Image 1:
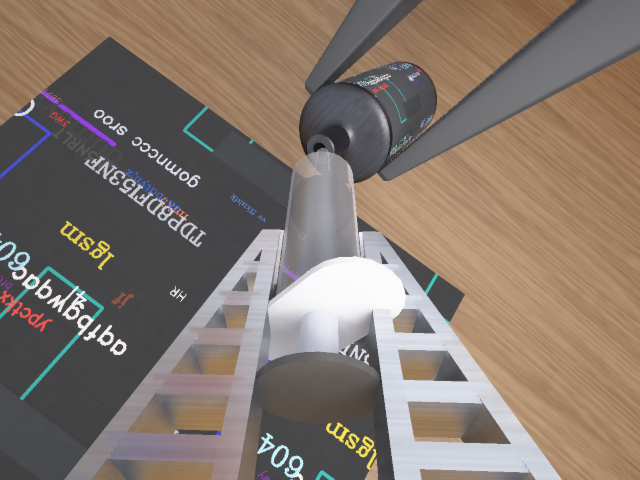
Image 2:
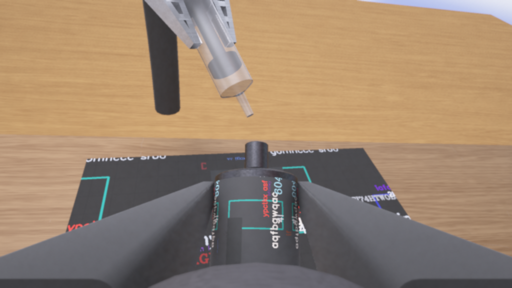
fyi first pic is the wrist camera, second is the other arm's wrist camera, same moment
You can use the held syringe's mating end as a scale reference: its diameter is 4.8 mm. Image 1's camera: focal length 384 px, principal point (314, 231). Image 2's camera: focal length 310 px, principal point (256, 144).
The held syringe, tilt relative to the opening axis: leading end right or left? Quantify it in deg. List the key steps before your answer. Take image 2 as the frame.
Leading end at (250, 115)
50 mm back along its center line: (207, 31)
If it were straight, that would be at (252, 32)
The difference has a component of 42.9 px left
At about 1.87 px/mm, that's 42.9 / 1.87 = 22.9 mm
Its tail end leans asin(22.9 / 50) = 27° that way, so its leading end points right
Answer: right, 27°
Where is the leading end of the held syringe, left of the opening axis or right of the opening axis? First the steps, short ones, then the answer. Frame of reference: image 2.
Leading end at (250, 115), opening at (256, 144)
Gap along the axis ≈ 12.5 mm
Pushed straight in, it lands at (249, 139)
Its miss has a component of 7.0 px left
Scale that way ≈ 2.0 px/mm
Offset = 7.0 / 2.0 = 3.5 mm
Answer: left
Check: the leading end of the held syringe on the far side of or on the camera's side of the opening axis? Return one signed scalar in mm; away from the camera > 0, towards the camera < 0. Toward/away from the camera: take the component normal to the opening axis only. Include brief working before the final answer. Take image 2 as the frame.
Image 2: leading end at (250, 115), opening at (256, 144)
Image 1: leading end at (322, 153), opening at (319, 149)
Let g be the gap along the axis, d the offset away from image 2's camera, and s the offset to the right in image 2
s ≈ -3.5 mm
In image 2 it looks 14.5 mm out along the axis: 0.95 g - 0.32 d = 14.5
In image 1 it looks -0.3 mm out along the axis: 0.56 g + 0.81 d + 0.19 s = -0.3
Solving: g = 12.5 mm, d = -8.2 mm
Answer: -8.2
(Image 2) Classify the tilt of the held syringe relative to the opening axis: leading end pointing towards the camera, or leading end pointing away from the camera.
away
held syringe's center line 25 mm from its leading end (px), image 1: (321, 197)
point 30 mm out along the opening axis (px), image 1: (272, 177)
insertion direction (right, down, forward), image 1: [0.50, -0.45, 0.74]
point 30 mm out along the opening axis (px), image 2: (257, 92)
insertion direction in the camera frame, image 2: [-0.01, 0.95, -0.33]
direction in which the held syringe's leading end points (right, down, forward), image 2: [0.45, 0.89, -0.11]
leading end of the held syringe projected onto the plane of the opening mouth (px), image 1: (339, 142)
